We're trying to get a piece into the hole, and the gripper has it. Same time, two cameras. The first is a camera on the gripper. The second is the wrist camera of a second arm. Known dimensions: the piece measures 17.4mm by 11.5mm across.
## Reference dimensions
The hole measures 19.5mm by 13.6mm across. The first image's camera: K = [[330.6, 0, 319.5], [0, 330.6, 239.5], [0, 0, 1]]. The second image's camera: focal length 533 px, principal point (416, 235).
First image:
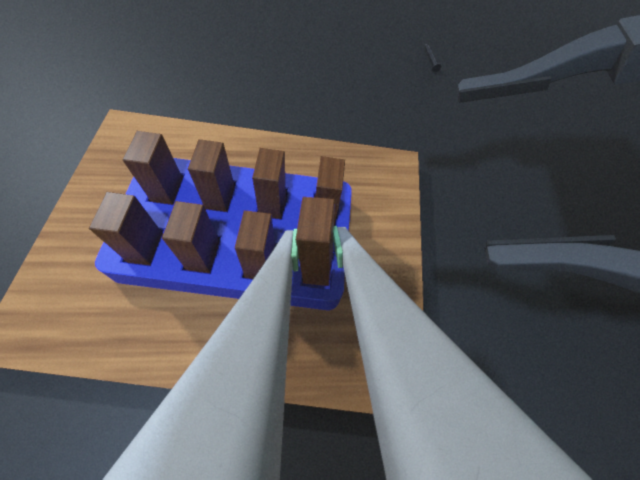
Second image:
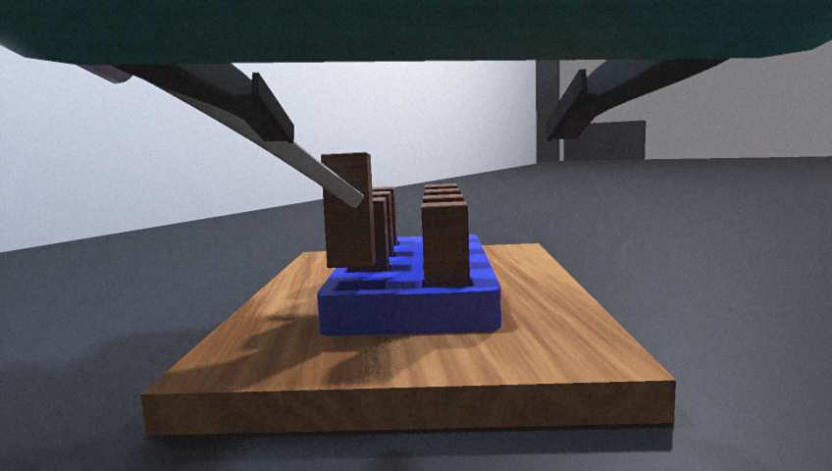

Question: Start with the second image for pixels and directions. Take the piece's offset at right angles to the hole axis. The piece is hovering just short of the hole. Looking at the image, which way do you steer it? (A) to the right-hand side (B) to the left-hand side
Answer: A

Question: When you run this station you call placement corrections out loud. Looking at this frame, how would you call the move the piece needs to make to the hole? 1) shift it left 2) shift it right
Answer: 2

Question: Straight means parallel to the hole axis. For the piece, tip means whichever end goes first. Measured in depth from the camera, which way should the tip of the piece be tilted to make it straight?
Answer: Away from the camera

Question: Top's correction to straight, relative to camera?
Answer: 5.5° toward the camera.

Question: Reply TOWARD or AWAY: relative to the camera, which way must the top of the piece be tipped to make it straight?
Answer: TOWARD
